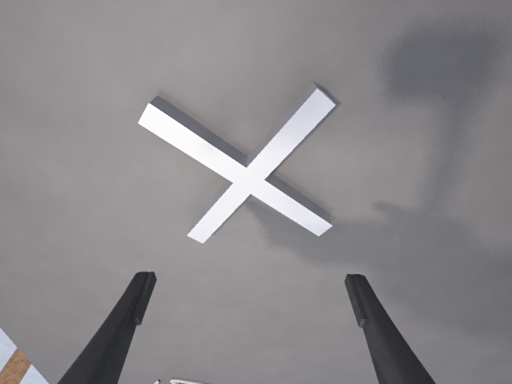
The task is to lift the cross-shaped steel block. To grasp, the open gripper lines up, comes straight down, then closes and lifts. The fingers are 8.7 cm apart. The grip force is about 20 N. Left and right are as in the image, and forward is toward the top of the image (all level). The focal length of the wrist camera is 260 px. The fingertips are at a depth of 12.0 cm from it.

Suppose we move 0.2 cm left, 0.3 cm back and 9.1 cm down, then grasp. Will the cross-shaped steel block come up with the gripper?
Yes.

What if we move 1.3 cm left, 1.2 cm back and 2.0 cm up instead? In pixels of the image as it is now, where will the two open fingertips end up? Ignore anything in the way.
(117, 333) and (322, 334)

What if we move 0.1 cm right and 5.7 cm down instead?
(185, 199) and (322, 201)
